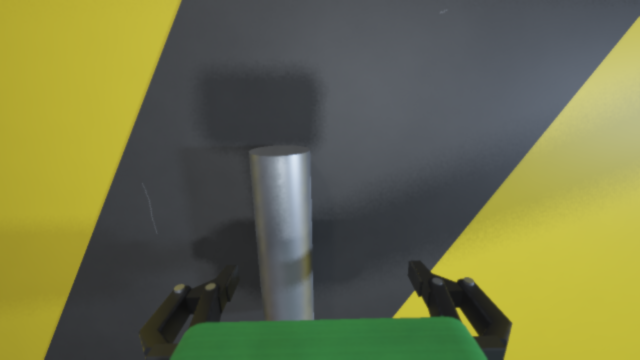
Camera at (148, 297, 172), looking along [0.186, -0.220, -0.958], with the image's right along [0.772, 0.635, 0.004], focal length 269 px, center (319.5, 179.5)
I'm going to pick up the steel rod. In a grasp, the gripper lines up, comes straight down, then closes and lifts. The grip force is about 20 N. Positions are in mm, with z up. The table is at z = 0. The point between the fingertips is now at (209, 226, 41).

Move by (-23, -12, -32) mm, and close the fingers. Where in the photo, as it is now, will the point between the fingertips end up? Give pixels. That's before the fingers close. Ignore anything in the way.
(284, 234)

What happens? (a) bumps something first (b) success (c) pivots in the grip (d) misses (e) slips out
b

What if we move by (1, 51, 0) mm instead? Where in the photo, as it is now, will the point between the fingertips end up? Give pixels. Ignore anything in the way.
(386, 207)

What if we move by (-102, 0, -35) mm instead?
(196, 146)

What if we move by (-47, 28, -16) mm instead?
(290, 175)
